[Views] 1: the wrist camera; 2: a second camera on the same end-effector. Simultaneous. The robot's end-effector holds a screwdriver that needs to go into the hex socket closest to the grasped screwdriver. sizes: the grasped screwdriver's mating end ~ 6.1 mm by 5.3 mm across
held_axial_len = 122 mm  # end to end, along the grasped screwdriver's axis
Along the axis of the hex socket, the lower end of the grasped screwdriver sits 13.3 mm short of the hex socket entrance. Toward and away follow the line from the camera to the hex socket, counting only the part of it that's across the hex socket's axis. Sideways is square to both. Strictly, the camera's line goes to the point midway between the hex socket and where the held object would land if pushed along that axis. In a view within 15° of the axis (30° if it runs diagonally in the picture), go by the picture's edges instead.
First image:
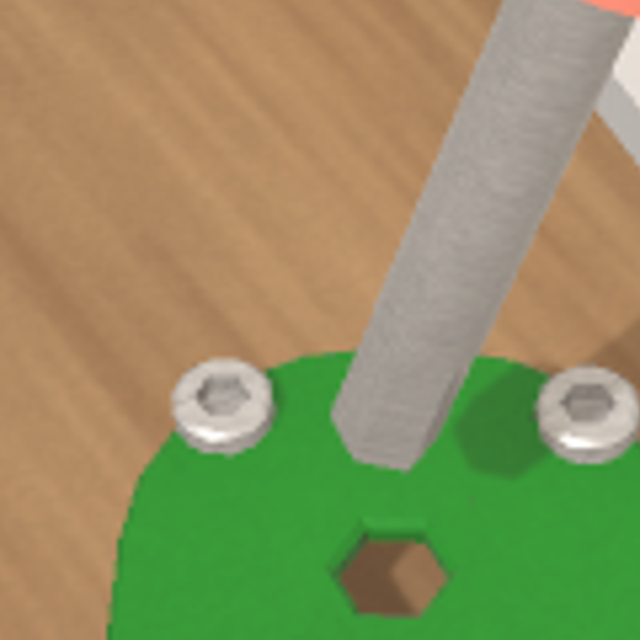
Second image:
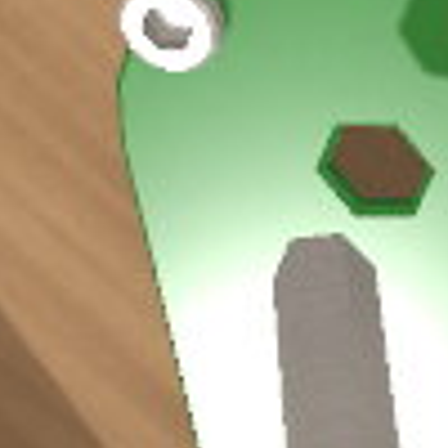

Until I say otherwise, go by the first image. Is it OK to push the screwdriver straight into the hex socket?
No. Swing the screwdriver's back end 17° to the left and 3° away from the viewer, pivoting on its tip. Then push it straight in.
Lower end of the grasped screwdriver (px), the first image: [382, 429]
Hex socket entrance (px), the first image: [392, 567]
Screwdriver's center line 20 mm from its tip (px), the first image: [479, 210]
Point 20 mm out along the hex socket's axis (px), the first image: [376, 352]
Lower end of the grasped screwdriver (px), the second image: [323, 271]
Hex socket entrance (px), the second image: [375, 170]
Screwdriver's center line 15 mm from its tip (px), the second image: [337, 396]
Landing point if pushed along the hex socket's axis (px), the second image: [375, 172]
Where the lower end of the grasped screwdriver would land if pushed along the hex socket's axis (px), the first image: [392, 568]
